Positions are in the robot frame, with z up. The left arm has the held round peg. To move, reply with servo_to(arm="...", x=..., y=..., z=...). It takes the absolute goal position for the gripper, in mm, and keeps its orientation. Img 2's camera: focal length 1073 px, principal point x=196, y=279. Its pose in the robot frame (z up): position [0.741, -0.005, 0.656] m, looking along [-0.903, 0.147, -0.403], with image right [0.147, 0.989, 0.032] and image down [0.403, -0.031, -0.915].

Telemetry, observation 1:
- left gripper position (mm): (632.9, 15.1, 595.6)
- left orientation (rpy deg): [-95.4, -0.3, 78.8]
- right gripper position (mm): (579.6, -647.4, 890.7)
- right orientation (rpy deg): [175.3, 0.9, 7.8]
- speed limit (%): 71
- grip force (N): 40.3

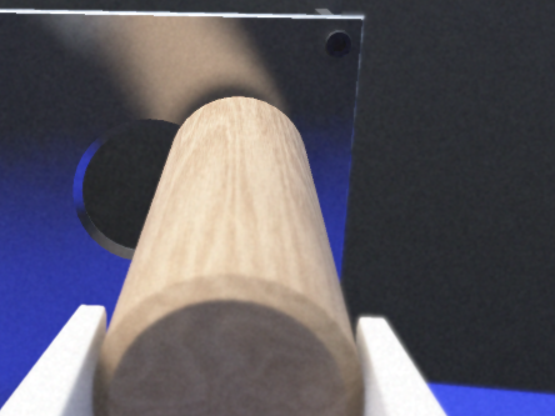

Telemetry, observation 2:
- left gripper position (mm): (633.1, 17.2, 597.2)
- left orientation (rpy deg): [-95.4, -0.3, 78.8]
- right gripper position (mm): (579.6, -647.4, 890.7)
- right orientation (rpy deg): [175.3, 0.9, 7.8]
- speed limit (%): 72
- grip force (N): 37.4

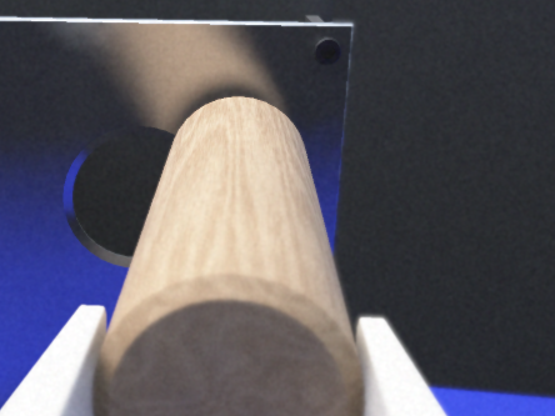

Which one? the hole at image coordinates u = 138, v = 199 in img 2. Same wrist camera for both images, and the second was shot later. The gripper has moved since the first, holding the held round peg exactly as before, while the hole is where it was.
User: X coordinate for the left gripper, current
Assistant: 633.1
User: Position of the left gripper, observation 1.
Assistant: (632.9, 15.1, 595.6)
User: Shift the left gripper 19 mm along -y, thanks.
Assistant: servo_to(arm="left", x=633.1, y=-1.8, z=597.2)
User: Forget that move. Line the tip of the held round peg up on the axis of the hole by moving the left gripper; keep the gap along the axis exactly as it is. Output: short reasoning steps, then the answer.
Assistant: Now at (633.1, 17.2, 597.2)
Move by (-1.4, -20.5, -11.6)
x: 633.1 - 1.4 = 631.7
y: 17.2 - 20.5 = -3.3
z: 597.2 - 11.6 = 585.6
=> servo_to(arm="left", x=631.7, y=-3.3, z=585.6)
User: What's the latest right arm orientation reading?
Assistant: [175.3, 0.9, 7.8]
